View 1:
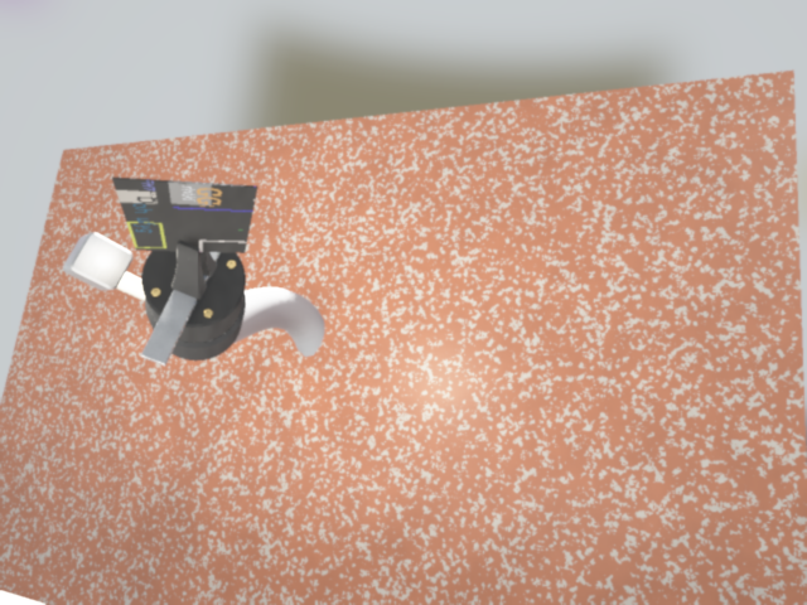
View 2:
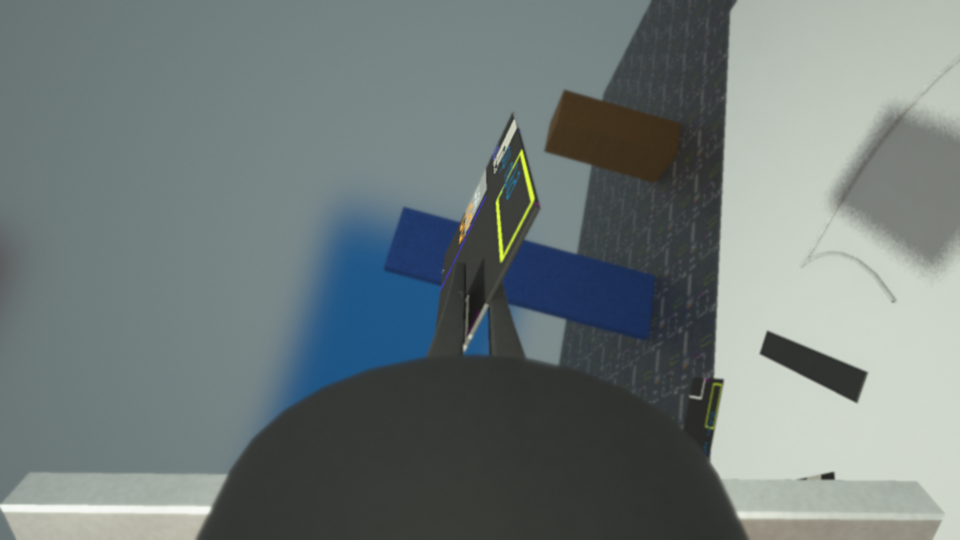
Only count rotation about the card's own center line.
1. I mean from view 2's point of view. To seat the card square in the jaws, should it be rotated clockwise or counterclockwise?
counterclockwise
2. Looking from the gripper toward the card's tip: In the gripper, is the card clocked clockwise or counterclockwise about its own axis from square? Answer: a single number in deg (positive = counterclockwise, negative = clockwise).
-24
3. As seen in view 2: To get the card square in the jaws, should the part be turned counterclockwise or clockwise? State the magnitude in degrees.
counterclockwise, 24°
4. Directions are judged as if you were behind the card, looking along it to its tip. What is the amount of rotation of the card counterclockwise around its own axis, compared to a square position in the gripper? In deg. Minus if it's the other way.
-24
